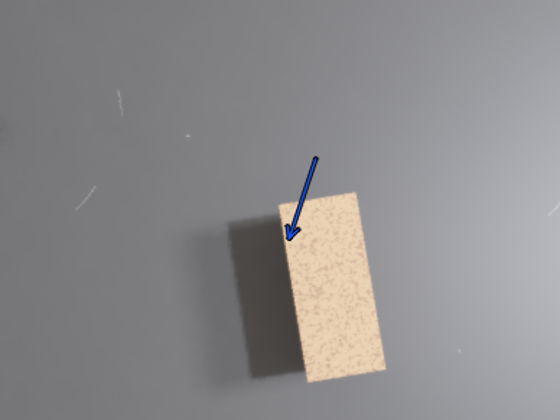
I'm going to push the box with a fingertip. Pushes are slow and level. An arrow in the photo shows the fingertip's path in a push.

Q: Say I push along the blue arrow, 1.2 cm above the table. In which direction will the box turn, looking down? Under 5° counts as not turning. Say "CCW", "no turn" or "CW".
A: CCW
